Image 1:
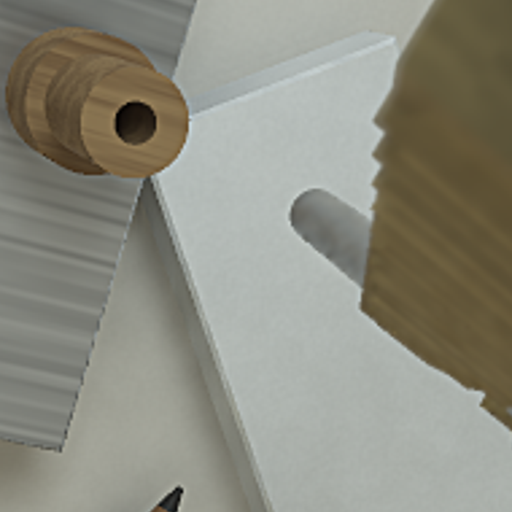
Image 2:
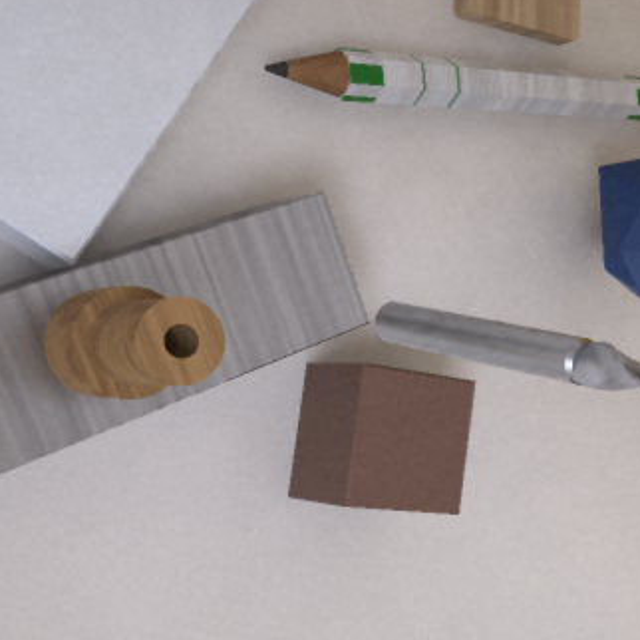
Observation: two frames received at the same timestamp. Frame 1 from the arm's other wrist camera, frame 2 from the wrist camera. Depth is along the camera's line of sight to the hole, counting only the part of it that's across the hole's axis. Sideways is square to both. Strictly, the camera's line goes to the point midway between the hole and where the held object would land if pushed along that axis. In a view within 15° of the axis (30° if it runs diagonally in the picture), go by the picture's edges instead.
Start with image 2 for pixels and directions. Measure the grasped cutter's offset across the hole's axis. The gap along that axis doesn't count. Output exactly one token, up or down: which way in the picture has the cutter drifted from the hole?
up
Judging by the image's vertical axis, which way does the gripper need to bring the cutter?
Down
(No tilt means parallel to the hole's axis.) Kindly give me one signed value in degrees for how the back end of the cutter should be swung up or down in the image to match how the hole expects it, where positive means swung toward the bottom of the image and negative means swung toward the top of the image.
-9°
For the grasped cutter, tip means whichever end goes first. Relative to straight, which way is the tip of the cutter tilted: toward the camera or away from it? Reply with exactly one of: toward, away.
toward
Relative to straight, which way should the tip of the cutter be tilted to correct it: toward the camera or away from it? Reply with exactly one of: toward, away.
away
